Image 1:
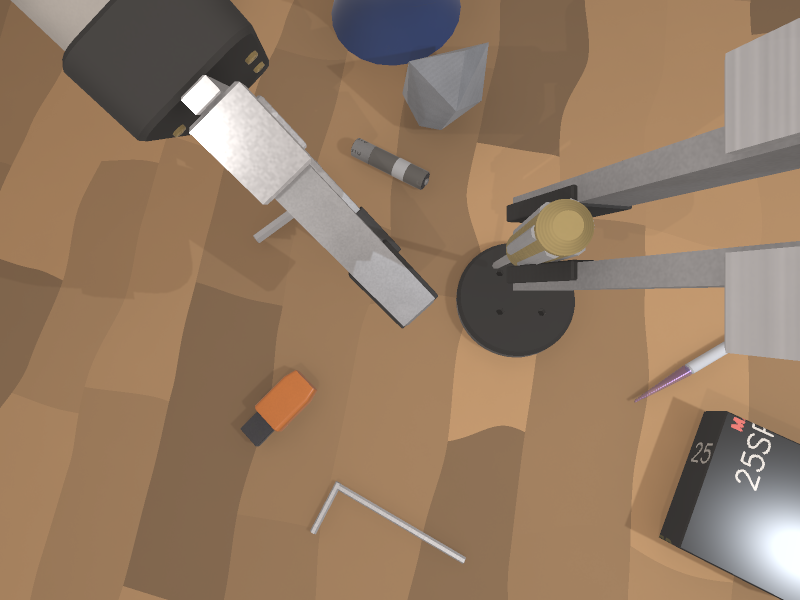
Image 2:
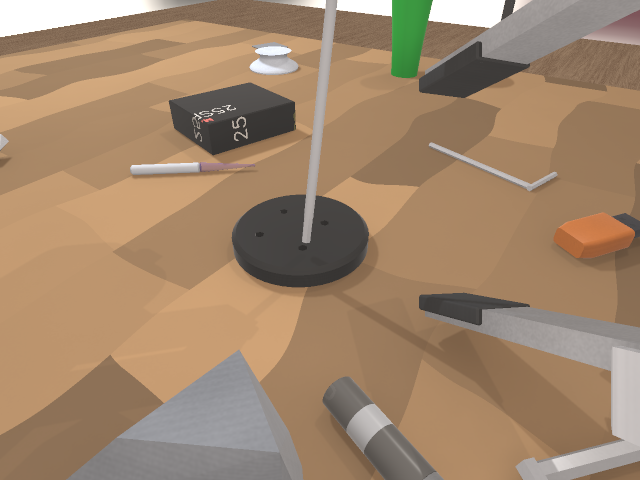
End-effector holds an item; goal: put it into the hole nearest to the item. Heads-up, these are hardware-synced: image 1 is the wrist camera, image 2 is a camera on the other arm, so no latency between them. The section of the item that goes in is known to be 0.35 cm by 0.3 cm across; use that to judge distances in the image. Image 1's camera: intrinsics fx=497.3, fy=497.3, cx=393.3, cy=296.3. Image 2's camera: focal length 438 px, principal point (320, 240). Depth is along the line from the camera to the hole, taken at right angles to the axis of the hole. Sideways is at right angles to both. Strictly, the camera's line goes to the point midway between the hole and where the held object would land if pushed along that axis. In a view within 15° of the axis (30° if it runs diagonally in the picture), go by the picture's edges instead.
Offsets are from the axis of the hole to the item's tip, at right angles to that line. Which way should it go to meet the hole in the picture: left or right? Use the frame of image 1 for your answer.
Right
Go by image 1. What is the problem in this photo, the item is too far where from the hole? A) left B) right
A
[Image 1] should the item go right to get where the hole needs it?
yes
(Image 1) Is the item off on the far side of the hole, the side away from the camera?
Yes
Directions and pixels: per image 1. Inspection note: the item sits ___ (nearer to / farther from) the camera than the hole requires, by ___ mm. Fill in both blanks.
Farther from, 0.9 mm
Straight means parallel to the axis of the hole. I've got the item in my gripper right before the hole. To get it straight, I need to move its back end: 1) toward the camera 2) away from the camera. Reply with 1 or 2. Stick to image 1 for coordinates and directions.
2
